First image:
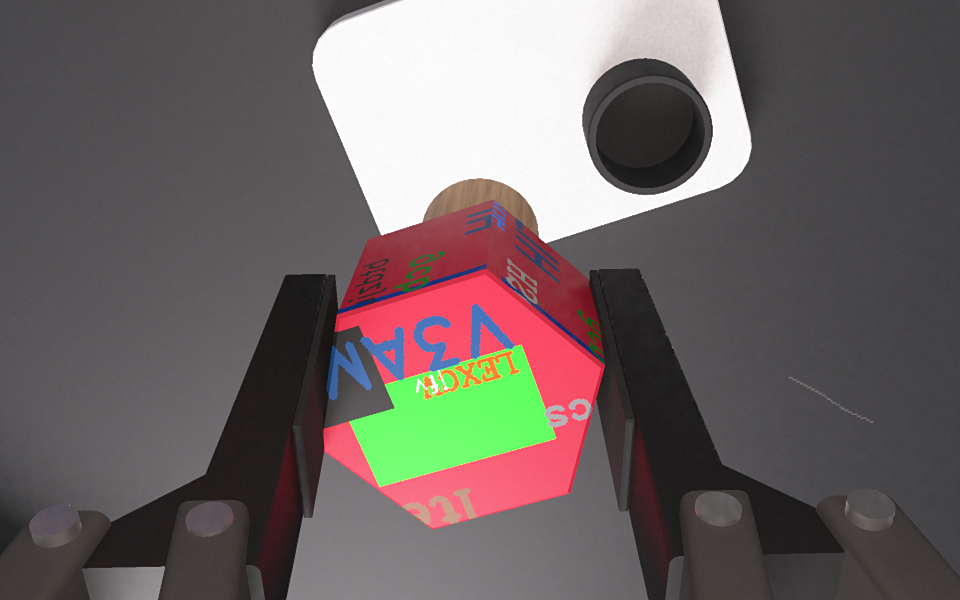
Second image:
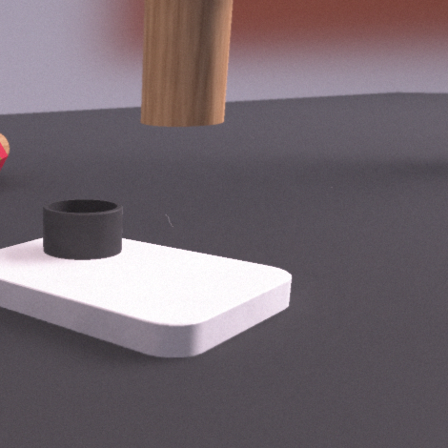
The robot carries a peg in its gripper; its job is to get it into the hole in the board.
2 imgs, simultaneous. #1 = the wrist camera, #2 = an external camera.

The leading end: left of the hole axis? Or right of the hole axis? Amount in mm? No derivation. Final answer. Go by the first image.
left, 37 mm
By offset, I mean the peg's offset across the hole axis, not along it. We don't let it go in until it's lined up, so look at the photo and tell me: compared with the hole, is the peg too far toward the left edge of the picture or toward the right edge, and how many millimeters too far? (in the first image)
Toward the left edge, 37 mm
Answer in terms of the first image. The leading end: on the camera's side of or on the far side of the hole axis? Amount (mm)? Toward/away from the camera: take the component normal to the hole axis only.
far side, 2 mm
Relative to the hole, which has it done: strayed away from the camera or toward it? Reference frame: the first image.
away
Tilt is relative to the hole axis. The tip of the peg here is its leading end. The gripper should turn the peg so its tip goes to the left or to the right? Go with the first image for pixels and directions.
So the tip goes to the left.
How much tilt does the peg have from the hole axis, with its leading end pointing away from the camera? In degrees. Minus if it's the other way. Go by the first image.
+1.8
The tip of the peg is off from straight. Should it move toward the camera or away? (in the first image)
toward
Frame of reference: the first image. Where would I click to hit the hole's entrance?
[650, 136]
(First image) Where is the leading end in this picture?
[479, 234]
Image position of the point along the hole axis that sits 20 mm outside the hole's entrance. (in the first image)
[664, 166]
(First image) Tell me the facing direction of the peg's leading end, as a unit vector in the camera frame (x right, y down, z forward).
[0.04, -0.41, 0.91]
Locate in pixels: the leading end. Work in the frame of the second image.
[181, 121]
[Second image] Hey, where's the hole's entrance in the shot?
[82, 206]
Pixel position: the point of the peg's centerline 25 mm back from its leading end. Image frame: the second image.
[186, 25]
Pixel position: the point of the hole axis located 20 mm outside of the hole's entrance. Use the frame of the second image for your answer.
[83, 144]
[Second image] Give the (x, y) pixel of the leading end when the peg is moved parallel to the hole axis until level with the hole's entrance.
[176, 221]
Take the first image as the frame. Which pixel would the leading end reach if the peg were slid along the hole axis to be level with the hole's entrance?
[481, 185]
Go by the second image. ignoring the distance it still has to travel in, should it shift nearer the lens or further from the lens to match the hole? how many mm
further from the lens, 23 mm
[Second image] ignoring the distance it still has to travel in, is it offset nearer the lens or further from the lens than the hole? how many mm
nearer the lens, 23 mm
